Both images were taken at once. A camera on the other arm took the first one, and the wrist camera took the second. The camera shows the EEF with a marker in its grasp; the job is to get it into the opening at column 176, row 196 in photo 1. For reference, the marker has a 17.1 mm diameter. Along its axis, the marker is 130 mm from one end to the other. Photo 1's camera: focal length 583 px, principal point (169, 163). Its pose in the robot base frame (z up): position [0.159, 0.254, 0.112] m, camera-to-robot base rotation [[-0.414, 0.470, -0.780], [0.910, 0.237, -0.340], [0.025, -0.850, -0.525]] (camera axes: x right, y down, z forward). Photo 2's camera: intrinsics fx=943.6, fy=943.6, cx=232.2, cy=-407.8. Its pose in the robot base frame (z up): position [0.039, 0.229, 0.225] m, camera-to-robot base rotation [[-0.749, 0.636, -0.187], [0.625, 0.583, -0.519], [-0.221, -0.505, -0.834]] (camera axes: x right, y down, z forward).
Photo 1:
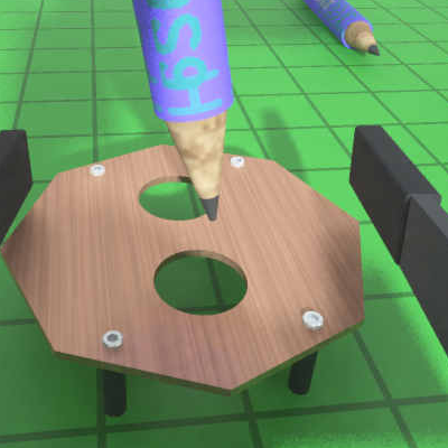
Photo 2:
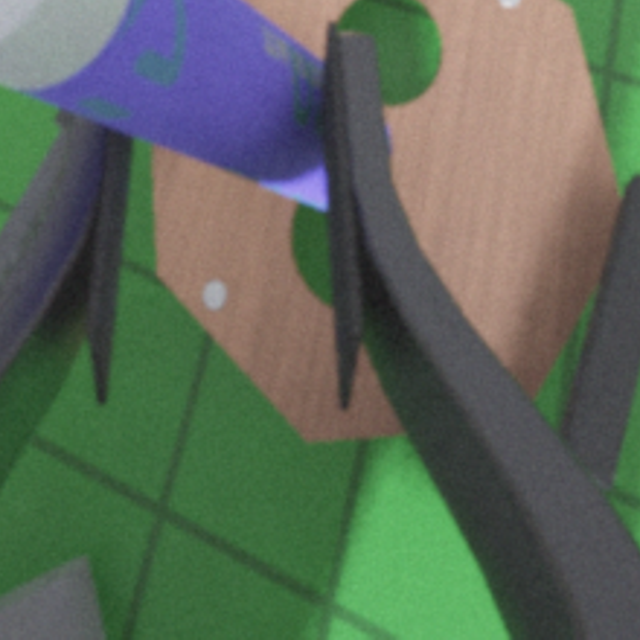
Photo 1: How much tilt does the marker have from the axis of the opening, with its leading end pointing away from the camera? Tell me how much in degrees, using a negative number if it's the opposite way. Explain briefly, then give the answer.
If it were straight, the marker would be seen about 53° from end-on
It's seen about 55° from end-on
Its upper end leans 55 - 53 = 2° away from the camera, so its leading end points toward the camera
=> -2

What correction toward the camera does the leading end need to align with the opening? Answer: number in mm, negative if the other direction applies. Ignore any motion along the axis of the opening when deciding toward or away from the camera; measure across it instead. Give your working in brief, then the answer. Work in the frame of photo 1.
Leading end at (212, 219), opening at (176, 196)
Gap along the axis ≈ 7.6 mm
Pushed straight in, it lands at (210, 244)
Its miss has a component of 44.8 px toward the camera
Scale that way ≈ 2.34 px/mm
Offset = 44.8 / 2.34 = 19.1 mm
=> -19.1

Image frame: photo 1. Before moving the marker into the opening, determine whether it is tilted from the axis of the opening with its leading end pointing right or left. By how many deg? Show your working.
Leading end at (212, 219)
30 mm back along its center line: (193, 104)
If it were straight, that would be at (222, 105)
The difference has a component of 28.1 px left
At about 4.73 px/mm, that's 28.1 / 4.73 = 5.9 mm
Its upper end leans asin(5.9 / 30) = 11° that way, so its leading end points right
=> 11 degrees right
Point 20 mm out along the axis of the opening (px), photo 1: (179, 132)
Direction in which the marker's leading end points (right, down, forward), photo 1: [0.17, 0.86, 0.48]
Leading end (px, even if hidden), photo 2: (386, 173)
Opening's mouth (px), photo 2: (387, 45)
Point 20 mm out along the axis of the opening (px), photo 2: (377, 33)
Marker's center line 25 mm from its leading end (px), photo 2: (346, 151)
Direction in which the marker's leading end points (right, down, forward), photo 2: [0.37, 0.59, 0.72]
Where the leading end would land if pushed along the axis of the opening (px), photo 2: (390, 173)

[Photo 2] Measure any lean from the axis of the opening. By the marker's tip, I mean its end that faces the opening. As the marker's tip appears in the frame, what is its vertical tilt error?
Tip tilted down
